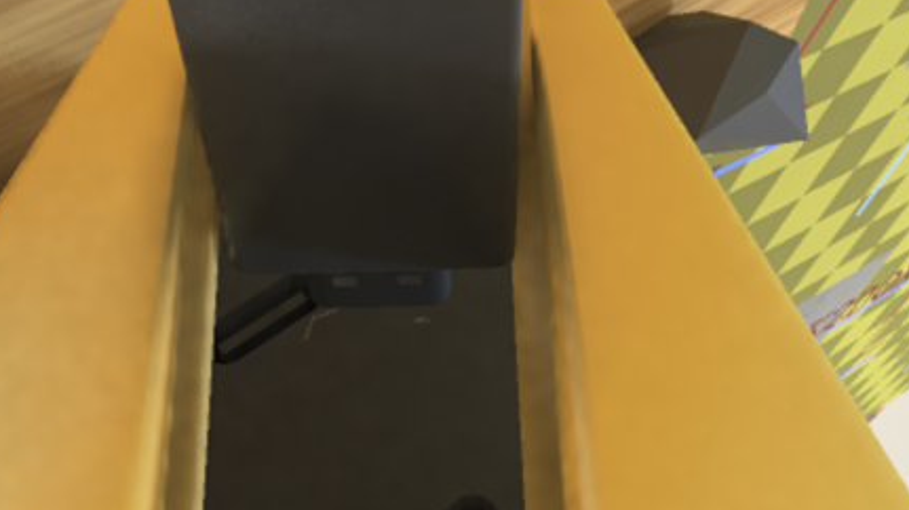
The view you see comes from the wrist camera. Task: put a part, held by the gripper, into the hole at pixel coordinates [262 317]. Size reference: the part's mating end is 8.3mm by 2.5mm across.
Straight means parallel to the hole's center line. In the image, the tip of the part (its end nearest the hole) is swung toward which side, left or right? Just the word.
right

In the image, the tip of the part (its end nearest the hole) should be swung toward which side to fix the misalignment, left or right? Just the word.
left

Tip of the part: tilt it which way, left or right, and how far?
2.8° to the left

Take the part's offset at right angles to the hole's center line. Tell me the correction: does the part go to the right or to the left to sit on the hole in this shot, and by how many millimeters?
To the left, 7.4 millimeters

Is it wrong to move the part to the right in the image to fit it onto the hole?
Yes

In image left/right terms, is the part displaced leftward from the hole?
No

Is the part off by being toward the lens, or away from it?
Toward the lens, 4.3 mm.

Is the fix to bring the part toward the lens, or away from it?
Away from the lens, 4.3 mm.

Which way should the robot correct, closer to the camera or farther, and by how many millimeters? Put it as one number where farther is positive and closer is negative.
+4.3 mm

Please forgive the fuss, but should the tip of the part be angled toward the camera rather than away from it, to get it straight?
No

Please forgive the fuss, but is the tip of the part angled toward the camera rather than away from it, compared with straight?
Yes

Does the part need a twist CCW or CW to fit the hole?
It needs a 36.1° twist CCW.

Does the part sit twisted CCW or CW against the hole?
It sits twisted 36.1° CW.

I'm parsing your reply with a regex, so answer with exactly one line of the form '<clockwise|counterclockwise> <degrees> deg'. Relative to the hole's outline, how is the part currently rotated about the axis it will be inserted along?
clockwise 36.1 deg
